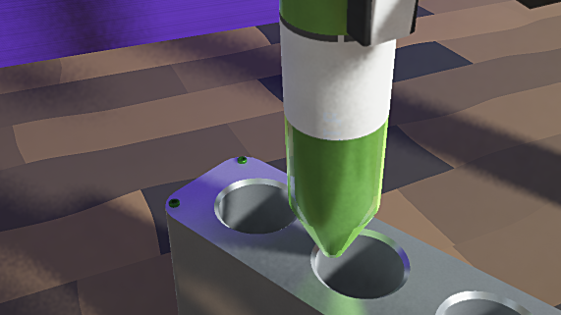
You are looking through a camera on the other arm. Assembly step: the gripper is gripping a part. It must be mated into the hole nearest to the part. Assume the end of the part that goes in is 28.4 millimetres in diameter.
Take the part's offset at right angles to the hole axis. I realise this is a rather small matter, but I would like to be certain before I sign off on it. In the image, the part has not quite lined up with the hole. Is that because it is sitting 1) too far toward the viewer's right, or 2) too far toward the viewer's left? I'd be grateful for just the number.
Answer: 2

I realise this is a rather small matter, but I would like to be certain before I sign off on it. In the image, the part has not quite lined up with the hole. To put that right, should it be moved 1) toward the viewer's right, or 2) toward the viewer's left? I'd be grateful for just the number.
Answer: 1

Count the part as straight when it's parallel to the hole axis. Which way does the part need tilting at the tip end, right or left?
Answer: Left

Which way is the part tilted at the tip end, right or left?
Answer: Right

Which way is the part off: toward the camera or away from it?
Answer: Away from the camera, 1.5 mm.

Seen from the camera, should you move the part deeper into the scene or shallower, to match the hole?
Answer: Shallower

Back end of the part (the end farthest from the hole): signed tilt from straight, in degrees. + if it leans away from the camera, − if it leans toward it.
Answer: -7°

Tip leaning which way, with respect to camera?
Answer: Away from the camera.
